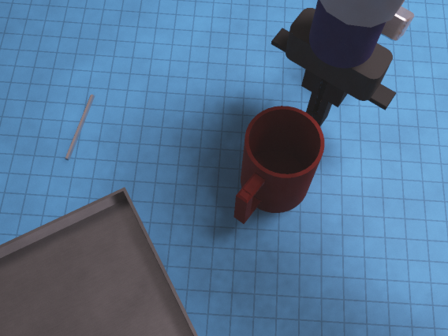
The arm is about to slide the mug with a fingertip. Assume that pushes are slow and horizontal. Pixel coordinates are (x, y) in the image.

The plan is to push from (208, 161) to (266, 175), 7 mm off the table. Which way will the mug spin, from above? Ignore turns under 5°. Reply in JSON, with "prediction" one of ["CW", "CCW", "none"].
{"prediction": "CW"}
